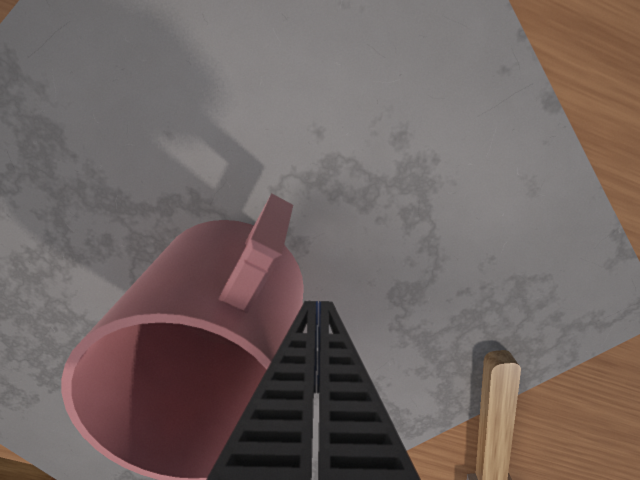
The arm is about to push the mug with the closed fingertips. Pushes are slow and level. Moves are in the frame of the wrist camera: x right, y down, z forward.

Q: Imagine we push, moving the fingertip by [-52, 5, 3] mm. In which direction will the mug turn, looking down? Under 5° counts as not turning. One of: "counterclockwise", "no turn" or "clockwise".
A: counterclockwise

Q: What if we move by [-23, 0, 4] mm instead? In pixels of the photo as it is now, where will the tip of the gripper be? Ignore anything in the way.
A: [259, 304]

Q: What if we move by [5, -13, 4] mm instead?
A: [330, 269]

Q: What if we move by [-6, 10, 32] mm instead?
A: [305, 315]

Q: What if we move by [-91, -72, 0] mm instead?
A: [78, 116]

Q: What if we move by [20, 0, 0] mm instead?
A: [370, 305]

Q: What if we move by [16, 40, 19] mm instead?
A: [355, 391]

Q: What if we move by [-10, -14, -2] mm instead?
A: [291, 268]
